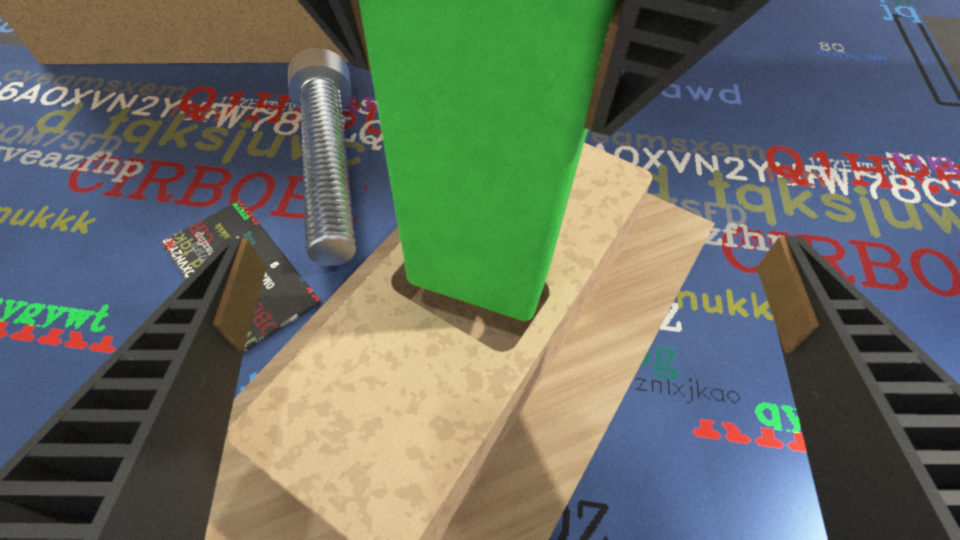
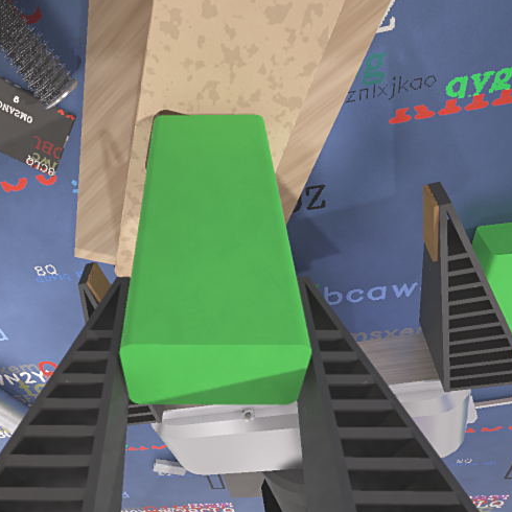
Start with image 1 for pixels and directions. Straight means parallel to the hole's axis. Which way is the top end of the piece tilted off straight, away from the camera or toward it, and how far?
Toward the camera, 2.5 degrees
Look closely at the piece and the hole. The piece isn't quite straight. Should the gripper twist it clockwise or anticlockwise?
clockwise
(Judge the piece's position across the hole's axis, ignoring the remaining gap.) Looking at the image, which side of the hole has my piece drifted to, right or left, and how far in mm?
Right, 2.6 mm
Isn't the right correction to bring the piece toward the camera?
Yes
